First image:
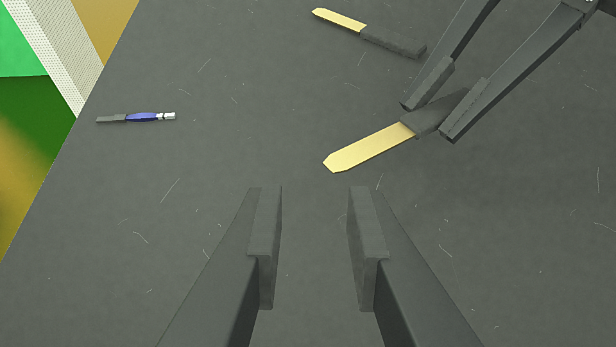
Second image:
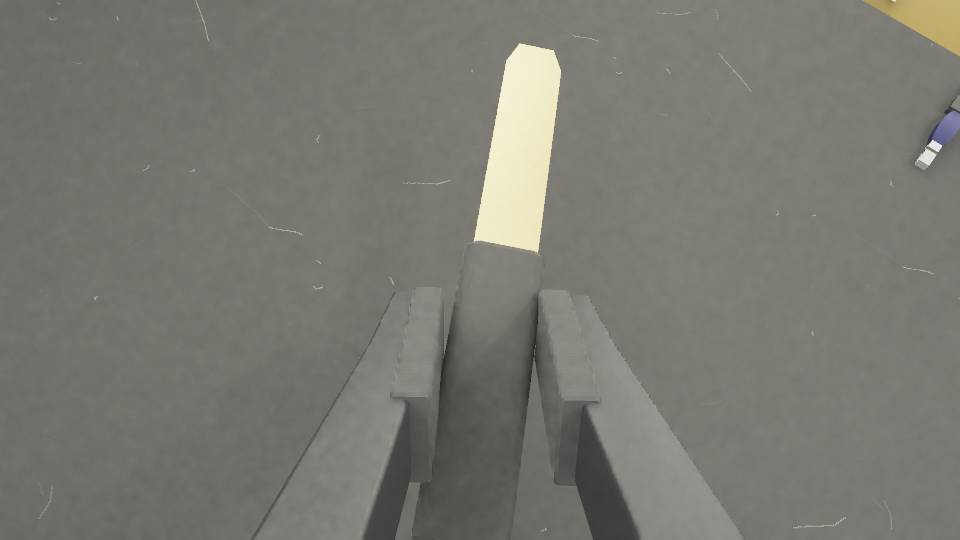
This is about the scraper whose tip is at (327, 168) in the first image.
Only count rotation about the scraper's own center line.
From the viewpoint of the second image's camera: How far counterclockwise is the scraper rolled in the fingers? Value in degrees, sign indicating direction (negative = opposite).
-6

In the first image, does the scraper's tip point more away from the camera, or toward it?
Toward

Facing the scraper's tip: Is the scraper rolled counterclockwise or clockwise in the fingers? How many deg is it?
Counterclockwise, 6°

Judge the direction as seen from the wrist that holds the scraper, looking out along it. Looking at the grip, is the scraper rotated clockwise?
Yes

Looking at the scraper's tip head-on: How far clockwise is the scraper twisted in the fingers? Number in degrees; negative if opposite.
-6
